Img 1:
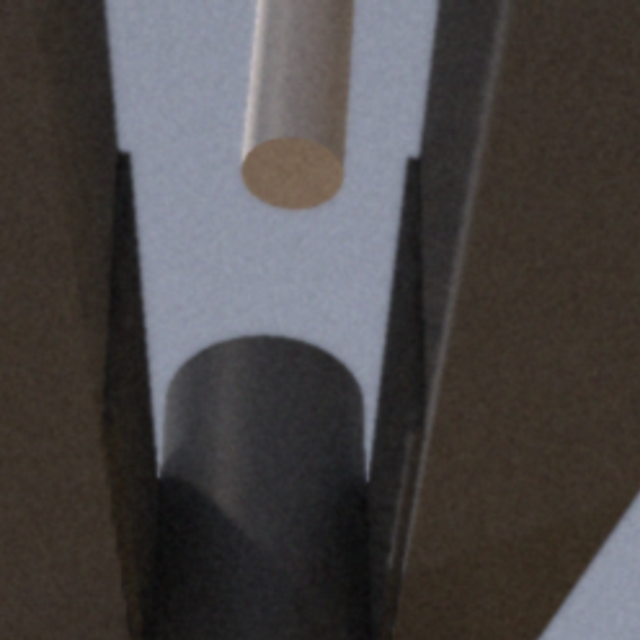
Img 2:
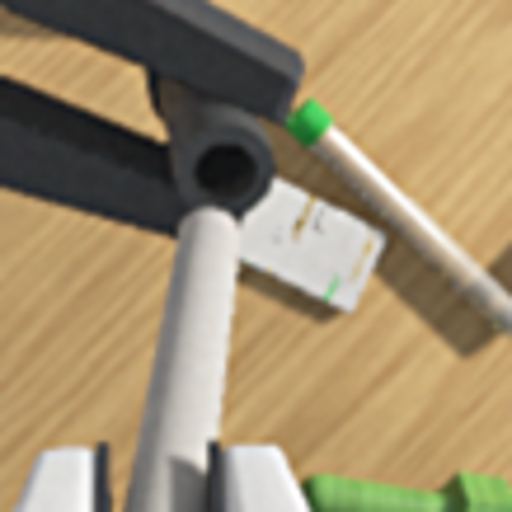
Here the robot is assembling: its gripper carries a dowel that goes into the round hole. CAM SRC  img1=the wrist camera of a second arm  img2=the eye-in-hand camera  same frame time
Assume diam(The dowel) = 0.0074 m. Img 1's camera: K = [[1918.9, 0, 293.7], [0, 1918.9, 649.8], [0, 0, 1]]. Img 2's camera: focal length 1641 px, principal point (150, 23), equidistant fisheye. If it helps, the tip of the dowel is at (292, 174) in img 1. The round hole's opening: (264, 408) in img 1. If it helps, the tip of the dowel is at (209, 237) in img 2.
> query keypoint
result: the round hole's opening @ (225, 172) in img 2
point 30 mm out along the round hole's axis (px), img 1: (269, 129)
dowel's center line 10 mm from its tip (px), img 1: (300, 73)
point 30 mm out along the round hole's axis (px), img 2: (253, 270)
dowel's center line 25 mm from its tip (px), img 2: (194, 333)
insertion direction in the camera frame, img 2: [-0.06, -0.29, 0.95]
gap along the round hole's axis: 19.8 mm
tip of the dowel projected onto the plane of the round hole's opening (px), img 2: (194, 174)
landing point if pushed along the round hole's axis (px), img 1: (291, 368)
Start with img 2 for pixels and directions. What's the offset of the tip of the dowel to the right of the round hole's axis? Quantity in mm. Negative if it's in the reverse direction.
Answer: -4.1
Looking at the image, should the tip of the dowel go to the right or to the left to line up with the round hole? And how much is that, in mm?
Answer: 4.1 mm right
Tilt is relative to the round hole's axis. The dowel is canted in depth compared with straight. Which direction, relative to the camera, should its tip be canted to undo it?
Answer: Toward the camera
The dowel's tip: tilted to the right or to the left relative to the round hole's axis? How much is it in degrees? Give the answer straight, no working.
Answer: 9° right
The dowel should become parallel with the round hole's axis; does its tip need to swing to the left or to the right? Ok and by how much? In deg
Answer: 9° left
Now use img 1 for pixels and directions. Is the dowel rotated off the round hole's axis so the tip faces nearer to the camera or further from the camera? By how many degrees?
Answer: 9° further
